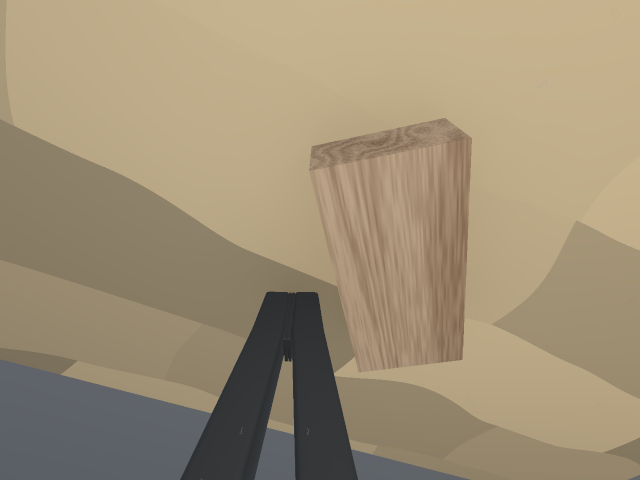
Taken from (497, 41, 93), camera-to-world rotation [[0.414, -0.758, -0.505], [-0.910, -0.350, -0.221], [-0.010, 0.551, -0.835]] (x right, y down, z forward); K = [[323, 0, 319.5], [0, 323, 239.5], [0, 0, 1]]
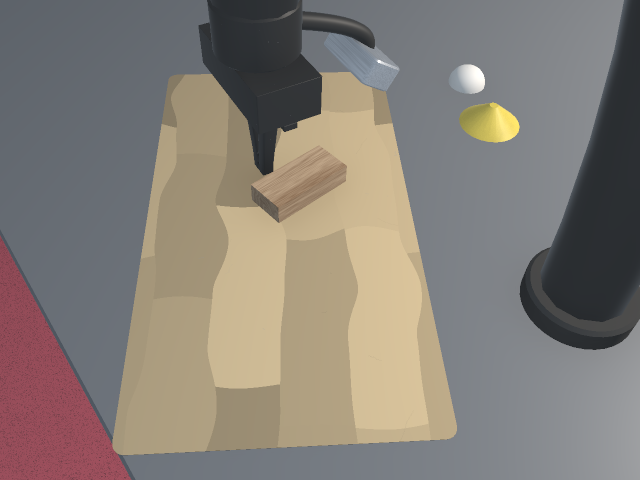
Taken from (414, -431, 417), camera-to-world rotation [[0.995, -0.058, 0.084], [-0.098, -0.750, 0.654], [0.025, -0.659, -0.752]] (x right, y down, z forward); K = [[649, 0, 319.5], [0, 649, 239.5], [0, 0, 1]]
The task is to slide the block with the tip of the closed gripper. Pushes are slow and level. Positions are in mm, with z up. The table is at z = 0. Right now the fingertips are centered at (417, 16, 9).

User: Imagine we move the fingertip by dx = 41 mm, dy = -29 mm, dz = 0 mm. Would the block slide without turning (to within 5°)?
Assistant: Yes
